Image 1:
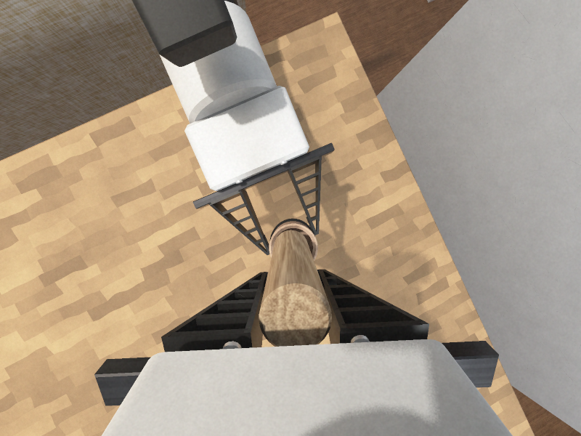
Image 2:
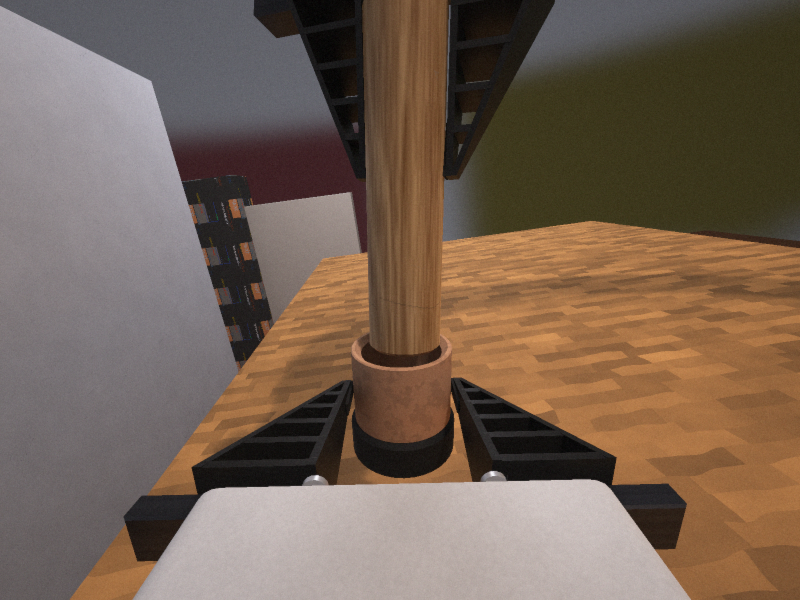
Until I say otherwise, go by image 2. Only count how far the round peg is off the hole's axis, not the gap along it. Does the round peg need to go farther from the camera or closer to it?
Farther from the camera, by 1.9 mm.

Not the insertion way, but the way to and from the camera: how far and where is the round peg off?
1.9 mm too close to the camera

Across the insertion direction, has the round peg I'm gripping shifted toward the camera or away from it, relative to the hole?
It has shifted toward the camera.

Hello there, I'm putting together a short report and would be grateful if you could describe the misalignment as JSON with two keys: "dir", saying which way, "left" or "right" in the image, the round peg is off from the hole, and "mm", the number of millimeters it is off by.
{"dir": "right", "mm": 1.1}

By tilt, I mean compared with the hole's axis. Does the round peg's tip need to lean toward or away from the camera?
It needs to lean away from the camera.
